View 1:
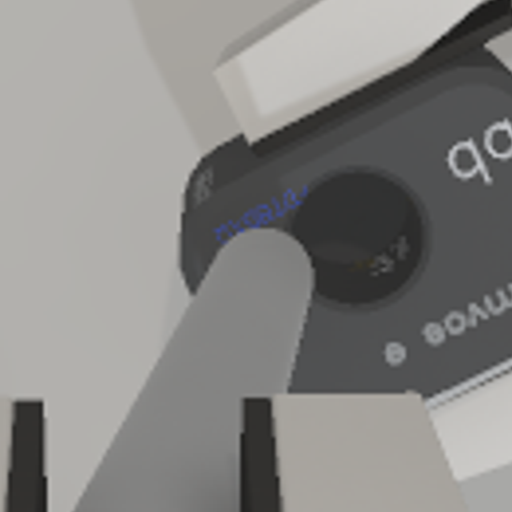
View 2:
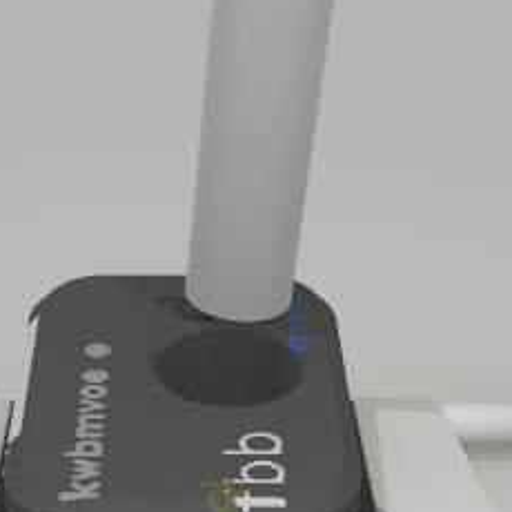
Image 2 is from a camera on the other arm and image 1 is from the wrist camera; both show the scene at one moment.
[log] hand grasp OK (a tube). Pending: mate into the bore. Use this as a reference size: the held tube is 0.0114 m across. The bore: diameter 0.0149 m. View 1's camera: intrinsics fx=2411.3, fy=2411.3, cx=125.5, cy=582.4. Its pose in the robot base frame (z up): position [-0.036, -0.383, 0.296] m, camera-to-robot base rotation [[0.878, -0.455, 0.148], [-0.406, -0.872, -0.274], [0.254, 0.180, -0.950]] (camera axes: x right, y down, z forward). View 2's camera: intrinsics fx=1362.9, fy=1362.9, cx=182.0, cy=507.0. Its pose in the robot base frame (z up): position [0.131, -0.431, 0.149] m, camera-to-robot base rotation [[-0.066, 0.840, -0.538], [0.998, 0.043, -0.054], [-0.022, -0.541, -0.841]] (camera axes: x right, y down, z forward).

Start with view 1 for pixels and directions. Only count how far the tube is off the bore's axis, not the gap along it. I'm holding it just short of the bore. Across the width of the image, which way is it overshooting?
To the left.
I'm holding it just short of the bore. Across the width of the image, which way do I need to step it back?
To the right.
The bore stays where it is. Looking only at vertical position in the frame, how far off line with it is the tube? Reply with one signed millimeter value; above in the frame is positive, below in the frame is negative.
-4.2 mm
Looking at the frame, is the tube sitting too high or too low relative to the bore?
Too low
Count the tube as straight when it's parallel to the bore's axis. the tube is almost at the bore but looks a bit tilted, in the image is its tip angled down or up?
its tip is angled down.
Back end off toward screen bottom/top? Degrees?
Toward screen top, 3°
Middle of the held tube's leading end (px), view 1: (262, 278)
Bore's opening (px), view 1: (357, 240)
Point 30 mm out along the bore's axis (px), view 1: (372, 294)
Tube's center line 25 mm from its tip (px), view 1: (248, 313)
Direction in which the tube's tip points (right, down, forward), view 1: [0.11, -0.26, 0.96]
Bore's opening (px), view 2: (229, 360)
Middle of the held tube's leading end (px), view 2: (238, 295)
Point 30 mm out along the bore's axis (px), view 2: (237, 70)
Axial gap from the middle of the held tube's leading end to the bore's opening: 1.1 mm
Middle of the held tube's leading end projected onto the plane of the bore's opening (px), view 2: (237, 303)
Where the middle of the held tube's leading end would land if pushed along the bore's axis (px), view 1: (262, 277)
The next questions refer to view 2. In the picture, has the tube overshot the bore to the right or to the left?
It has overshot to the right.
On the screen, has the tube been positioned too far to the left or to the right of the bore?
It has been positioned too far to the right.
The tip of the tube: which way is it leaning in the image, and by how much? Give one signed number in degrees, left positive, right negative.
5°
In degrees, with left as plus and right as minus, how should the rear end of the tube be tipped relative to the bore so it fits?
+5°
